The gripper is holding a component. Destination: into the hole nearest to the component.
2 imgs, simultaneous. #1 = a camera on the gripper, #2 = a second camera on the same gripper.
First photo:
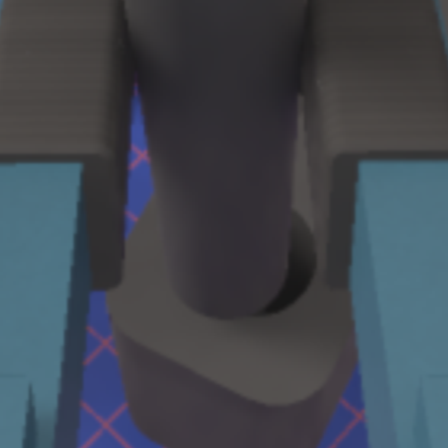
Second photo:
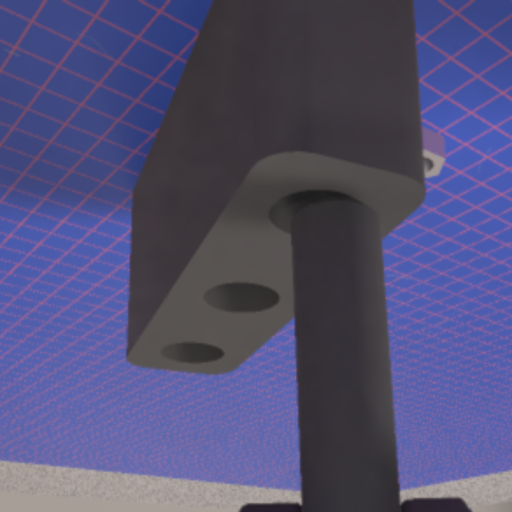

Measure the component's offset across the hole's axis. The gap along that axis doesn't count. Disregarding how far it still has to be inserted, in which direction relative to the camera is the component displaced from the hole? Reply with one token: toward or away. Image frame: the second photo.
toward
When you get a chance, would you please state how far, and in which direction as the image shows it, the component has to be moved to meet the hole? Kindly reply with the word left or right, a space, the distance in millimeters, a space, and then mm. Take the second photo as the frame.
left 3.2 mm
